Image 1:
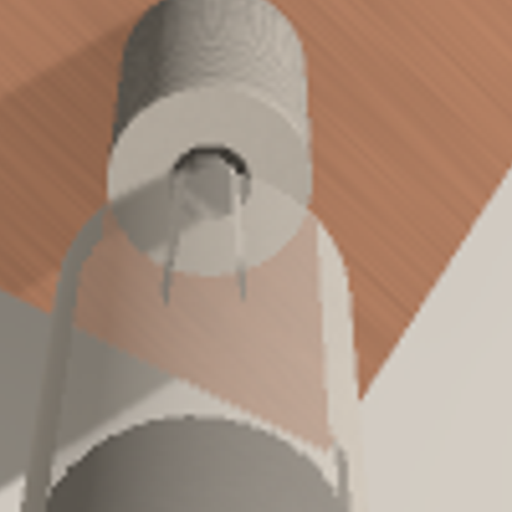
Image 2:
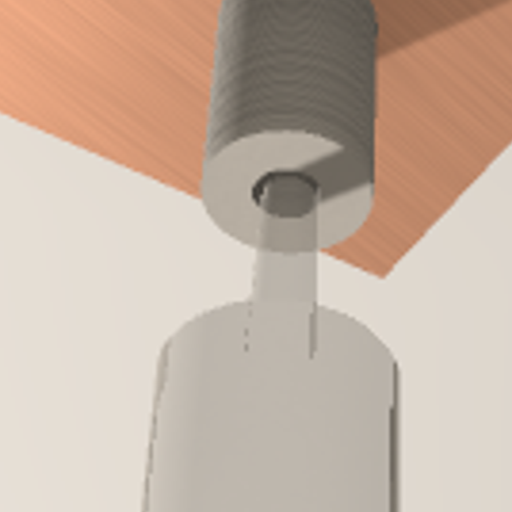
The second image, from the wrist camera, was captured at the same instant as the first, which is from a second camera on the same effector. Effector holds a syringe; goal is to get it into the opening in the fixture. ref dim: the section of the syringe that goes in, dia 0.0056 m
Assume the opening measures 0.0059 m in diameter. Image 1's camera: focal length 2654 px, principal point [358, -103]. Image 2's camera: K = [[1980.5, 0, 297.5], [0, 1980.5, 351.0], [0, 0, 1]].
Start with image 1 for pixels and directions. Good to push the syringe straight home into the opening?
Yes. It's lined up and straight, so guide it straight in.
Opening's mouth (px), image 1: [210, 182]
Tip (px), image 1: [207, 183]
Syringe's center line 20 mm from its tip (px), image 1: [203, 304]
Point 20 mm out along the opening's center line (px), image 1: [206, 306]
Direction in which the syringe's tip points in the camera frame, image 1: [-0.04, -0.29, 0.96]
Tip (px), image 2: [288, 195]
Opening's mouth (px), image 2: [286, 194]
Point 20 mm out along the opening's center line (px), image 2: [275, 373]
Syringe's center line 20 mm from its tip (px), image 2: [278, 376]
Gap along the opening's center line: 0.2 mm
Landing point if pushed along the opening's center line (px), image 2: [288, 194]
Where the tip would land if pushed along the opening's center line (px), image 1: [207, 182]
